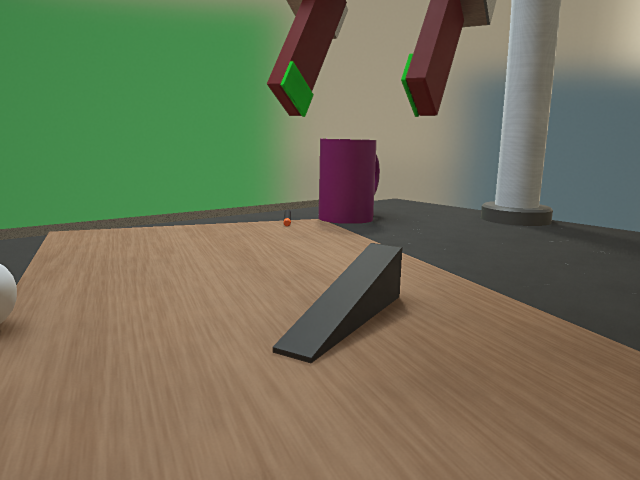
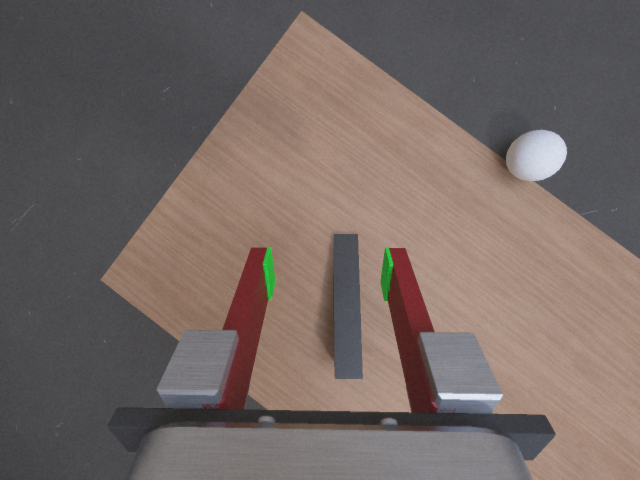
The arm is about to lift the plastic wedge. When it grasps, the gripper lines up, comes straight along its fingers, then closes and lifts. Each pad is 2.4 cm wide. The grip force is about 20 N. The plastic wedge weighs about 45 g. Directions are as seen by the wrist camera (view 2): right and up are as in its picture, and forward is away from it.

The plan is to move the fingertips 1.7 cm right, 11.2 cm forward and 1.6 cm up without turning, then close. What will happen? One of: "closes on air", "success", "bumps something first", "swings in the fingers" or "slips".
success

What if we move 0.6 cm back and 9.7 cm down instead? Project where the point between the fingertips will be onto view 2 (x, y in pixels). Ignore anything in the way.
[328, 458]

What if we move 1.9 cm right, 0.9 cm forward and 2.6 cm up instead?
[361, 216]
